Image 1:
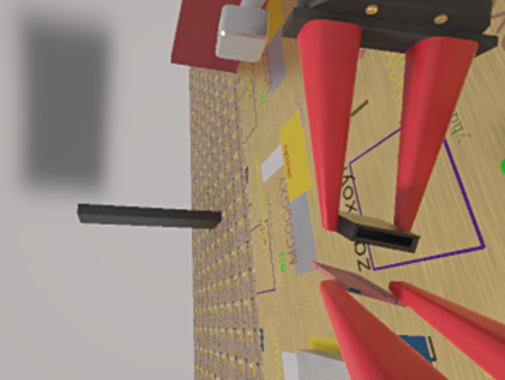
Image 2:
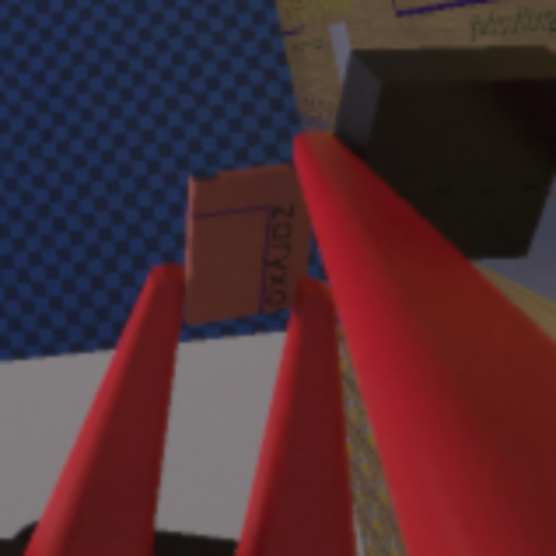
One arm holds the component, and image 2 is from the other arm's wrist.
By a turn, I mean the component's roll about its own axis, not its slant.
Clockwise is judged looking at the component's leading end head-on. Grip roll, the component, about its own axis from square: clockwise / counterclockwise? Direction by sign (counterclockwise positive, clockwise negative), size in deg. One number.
16
